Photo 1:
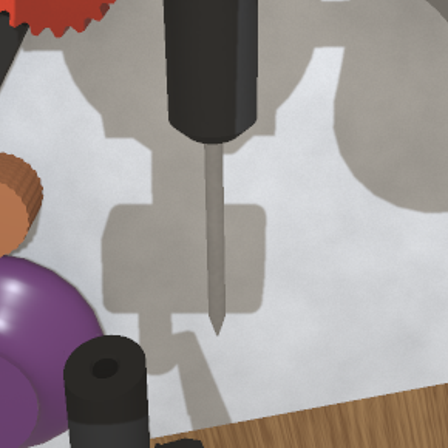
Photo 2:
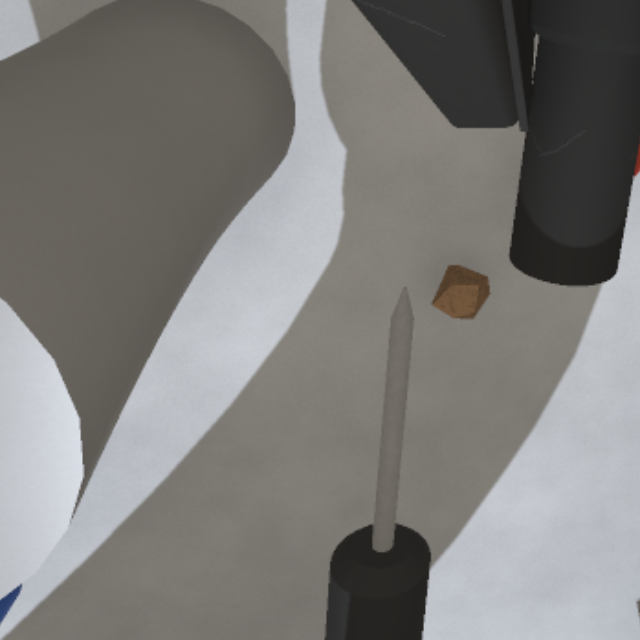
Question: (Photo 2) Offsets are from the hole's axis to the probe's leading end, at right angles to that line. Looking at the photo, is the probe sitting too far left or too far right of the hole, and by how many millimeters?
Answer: Too far left, 15.6 mm

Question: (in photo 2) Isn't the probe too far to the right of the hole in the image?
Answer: No

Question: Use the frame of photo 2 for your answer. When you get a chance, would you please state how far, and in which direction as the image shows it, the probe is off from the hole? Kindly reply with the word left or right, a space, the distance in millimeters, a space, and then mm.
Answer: left 15.6 mm
